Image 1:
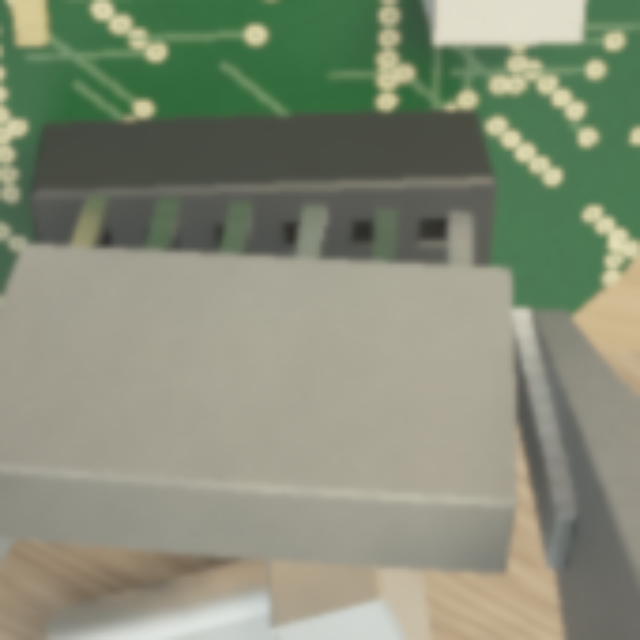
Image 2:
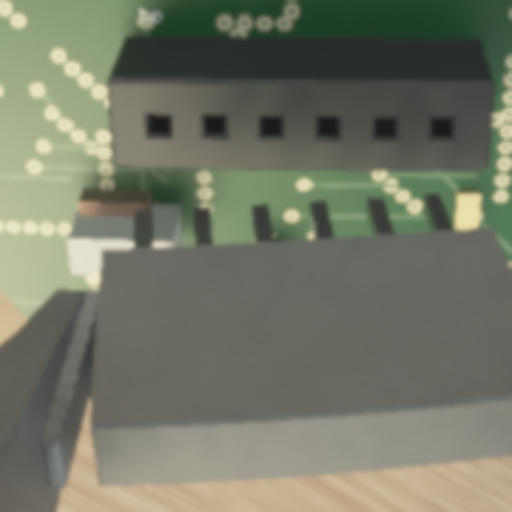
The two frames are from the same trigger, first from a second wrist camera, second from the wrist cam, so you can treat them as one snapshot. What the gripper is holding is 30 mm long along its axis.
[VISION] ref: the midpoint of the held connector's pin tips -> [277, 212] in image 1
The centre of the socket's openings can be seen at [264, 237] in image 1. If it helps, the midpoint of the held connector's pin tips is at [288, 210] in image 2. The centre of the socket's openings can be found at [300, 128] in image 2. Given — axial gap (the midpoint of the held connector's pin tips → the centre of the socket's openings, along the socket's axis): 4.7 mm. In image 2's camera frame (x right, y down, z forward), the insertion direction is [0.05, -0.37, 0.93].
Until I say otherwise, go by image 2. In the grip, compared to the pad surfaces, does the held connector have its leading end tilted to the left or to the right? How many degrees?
left, 8°
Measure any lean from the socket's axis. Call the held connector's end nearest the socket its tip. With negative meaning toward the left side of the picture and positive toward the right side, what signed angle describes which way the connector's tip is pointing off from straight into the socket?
-8°
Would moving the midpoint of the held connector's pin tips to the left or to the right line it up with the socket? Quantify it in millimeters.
right, 0.6 mm
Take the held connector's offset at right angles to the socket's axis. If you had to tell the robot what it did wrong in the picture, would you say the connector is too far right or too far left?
I'd say it's too far left.
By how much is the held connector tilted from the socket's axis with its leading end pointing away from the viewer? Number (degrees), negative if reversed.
0
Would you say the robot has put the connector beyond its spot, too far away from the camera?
Yes
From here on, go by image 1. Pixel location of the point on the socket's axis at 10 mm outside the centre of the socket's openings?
[268, 323]
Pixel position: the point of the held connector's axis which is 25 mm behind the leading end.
[234, 466]
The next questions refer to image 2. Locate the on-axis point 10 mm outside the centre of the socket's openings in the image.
[297, 186]
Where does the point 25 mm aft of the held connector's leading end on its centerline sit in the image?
[324, 401]
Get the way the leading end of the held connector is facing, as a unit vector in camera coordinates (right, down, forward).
[-0.08, -0.38, 0.92]
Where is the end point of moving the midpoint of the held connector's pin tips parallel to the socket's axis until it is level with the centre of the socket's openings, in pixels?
[290, 182]
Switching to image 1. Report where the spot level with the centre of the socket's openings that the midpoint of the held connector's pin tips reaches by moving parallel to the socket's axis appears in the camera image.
[275, 174]
